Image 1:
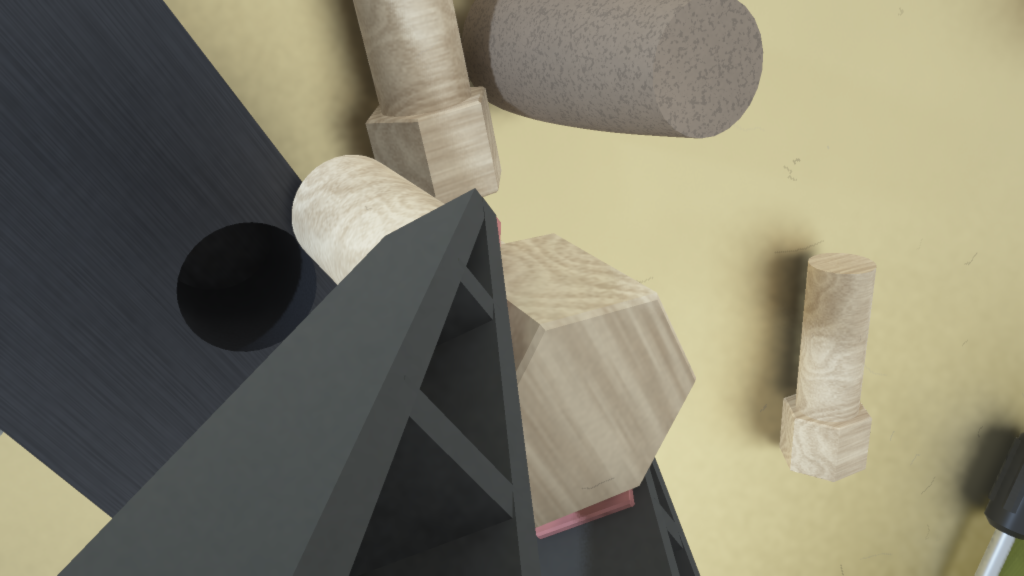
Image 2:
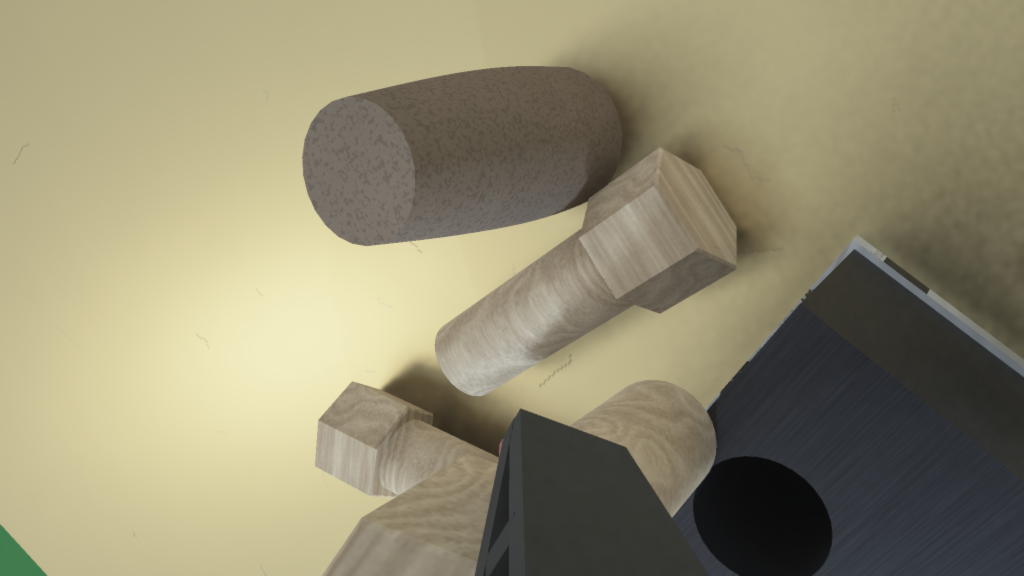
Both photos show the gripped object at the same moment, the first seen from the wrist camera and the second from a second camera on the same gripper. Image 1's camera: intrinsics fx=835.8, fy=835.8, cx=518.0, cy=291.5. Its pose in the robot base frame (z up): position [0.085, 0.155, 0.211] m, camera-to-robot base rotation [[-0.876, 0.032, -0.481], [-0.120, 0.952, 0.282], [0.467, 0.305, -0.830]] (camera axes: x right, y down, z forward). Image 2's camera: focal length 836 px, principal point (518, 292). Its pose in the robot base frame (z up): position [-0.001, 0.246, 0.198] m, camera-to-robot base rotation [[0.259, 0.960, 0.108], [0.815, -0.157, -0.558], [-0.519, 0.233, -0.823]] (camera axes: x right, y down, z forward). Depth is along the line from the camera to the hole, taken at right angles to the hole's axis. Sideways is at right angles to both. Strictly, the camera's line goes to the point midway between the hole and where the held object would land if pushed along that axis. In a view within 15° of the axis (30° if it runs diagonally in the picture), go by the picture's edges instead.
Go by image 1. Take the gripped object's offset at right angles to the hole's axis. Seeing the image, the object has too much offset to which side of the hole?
The right
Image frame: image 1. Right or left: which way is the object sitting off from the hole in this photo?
right
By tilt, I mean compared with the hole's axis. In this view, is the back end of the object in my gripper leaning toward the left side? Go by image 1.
No
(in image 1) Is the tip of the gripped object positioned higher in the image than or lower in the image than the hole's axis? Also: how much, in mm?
11 mm higher
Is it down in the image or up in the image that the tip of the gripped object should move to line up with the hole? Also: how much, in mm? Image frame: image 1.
11 mm down
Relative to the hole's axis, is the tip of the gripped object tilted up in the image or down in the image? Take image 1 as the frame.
up
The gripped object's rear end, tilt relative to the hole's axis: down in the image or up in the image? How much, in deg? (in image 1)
5° down
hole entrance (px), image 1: (249, 288)
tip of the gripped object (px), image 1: (349, 212)
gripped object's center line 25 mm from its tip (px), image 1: (413, 265)
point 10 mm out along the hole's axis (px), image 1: (262, 308)
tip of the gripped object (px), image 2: (658, 437)
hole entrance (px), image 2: (759, 521)
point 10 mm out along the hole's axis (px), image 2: (740, 552)
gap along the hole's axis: 1 mm
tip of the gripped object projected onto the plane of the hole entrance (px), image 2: (660, 434)
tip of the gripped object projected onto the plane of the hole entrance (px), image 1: (347, 210)
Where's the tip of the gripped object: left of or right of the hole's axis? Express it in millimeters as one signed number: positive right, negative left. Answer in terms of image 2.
-20
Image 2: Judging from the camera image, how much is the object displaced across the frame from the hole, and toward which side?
20 mm toward the left
